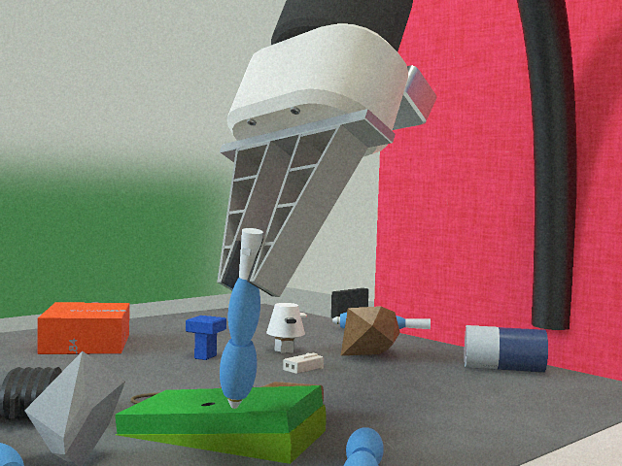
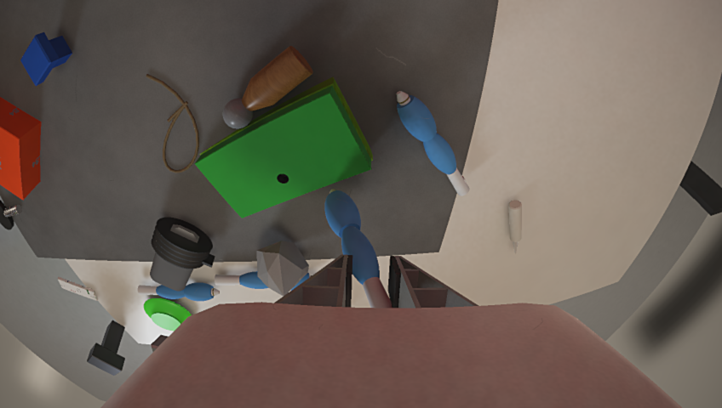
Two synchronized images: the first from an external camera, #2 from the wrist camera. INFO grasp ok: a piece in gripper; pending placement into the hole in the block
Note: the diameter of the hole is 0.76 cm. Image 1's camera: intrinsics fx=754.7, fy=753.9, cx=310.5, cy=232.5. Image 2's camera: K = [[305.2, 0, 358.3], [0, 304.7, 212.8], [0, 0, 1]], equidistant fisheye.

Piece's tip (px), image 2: (332, 191)
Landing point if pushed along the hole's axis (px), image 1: (235, 413)
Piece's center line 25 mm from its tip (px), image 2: (343, 218)
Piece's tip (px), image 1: (234, 406)
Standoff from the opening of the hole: 3.3 mm
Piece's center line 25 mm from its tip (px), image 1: (238, 362)
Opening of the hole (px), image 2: (282, 178)
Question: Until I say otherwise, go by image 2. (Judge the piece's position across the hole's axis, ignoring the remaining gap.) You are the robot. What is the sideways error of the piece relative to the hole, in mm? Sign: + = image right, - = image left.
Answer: +32.2 mm
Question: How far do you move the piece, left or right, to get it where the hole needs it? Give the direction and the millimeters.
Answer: 32.2 mm left
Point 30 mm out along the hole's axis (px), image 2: (272, 210)
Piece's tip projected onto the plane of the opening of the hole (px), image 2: (333, 187)
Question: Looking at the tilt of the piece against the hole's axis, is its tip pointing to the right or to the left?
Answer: Left
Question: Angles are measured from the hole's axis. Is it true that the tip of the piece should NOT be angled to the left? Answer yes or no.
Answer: yes
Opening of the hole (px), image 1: (208, 404)
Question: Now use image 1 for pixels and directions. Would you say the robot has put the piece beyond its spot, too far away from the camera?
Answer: No
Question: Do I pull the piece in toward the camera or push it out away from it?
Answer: Push it out away from the camera, 29.4 mm.
